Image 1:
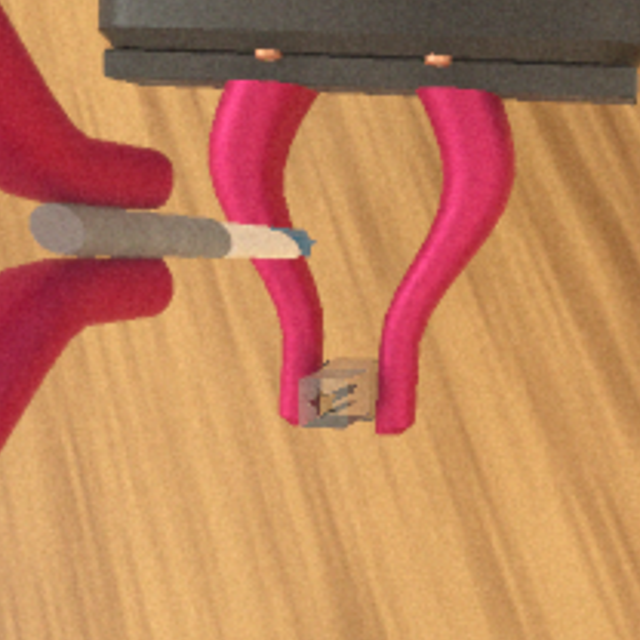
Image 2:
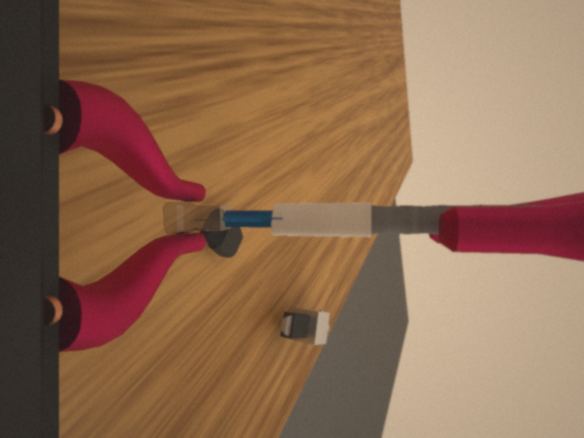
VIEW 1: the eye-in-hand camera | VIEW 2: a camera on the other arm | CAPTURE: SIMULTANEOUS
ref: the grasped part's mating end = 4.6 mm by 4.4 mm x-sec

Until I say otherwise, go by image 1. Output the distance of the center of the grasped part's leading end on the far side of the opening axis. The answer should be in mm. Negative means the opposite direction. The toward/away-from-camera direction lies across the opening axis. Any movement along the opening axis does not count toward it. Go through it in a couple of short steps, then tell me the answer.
Image 1: tip at (304, 244), opening at (322, 403)
Image 2: tip at (226, 218), opening at (225, 217)
Let g be the gap along the axis, d the offset away from image 1's camera, and s the offset downward in image 1
s ≈ -28.8 mm
In image 1 it looks -8.5 mm out along the axis: 0.35 g + 0.92 d + 0.19 s = -8.5
In image 2 it looks 0.2 mm out along the axis: 0.91 g + 0.13 d + 0.4 s = 0.2
Solving: g = 14.1 mm, d = -8.7 mm
=> -8.7
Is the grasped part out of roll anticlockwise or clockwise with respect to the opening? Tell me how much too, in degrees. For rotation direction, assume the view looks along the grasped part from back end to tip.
Can't tell exactly from this view: somewhere between 34 degrees clockwise and 4 degrees clockwise. I'd look again from closer, or from another side.
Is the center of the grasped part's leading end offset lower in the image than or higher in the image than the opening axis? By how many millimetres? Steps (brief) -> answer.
Tip at (304, 244), opening at (322, 403)
Gap along the axis ≈ 14.0 mm
Pushed straight in, it lands at (330, 243)
Its miss has a component of 153.4 px toward the top of the picture
Scale that way ≈ 5.32 px/mm
Offset = 153.4 / 5.32 = 28.8 mm
=> 28.8 mm higher
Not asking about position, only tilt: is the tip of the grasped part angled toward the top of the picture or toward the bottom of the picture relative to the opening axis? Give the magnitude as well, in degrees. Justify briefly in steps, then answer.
Tip at (304, 244)
50 mm back along its center line: (171, 235)
If it were straight, that would be at (171, 245)
The difference has a component of 9.2 px toward the top of the picture
At about 7.79 px/mm, that's 9.2 / 7.79 = 1.2 mm
Its back end leans asin(1.2 / 50) = 1° that way, so its tip points toward the bottom of the picture
=> 1 degree down
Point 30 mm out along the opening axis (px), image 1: (262, 432)
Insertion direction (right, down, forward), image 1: [0.20, 0.00, 0.98]
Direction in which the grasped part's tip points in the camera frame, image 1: [0.20, 0.03, 0.98]
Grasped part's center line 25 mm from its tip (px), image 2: (315, 219)
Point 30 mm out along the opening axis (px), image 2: (302, 217)
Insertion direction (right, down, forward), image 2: [-0.98, 0.00, 0.22]
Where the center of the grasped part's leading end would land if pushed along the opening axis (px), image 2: (181, 218)
